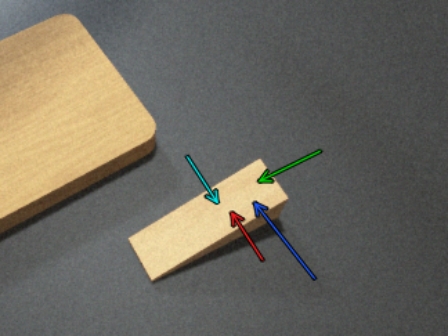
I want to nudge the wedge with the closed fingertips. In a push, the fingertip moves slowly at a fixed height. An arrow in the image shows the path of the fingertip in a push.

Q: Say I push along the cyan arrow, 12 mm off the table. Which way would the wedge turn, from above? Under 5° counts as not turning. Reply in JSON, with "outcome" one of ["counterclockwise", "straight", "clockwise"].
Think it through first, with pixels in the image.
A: The push goes from [187, 156] to [217, 202].
In the image, it goes mostly down.
The center of mass is at [221, 214]. Projected to the push's height, it's at [222, 210].
The push's line passes through the center of mass.
Pushing down, through the center of mass, slides it with almost no turn.
Answer: {"outcome": "straight"}
